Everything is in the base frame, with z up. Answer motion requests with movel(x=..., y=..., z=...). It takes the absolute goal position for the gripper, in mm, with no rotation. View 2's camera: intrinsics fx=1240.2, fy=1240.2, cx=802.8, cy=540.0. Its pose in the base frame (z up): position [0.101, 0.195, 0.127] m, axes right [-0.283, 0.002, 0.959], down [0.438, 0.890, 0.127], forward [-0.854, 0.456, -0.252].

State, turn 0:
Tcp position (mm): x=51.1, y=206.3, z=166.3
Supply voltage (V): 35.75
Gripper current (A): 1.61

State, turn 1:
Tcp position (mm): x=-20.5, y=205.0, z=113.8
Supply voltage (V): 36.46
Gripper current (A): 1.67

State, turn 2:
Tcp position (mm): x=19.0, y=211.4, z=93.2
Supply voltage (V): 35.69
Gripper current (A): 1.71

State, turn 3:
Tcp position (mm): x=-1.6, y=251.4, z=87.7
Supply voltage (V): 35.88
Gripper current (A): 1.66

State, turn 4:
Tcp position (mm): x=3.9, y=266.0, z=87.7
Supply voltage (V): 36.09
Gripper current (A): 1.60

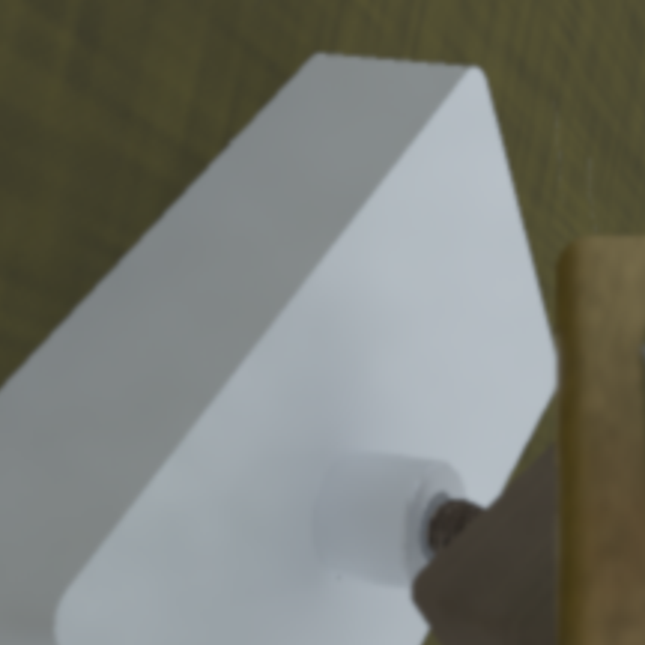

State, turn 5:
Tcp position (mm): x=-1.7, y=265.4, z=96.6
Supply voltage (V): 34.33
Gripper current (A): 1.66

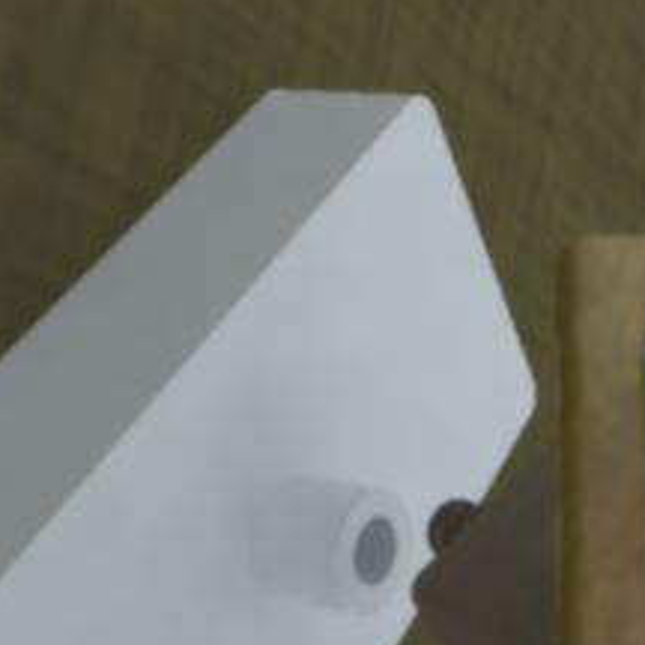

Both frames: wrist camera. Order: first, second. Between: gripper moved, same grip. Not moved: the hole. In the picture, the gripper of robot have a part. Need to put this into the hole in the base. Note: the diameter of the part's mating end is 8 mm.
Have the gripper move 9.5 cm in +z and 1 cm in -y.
movel(x=-1.7, y=255.4, z=191.6)
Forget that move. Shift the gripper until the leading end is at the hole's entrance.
movel(x=-0.9, y=269.9, z=85.7)
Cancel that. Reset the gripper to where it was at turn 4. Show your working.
Now at x=-1.7, y=265.4, z=96.6
Move by x=5.6, y=0.6, z=-8.9
x: -1.7 + 5.6 = 3.9
y: 265.4 + 0.6 = 266.0
z: 96.6 - 8.9 = 87.7
=> movel(x=3.9, y=266.0, z=87.7)
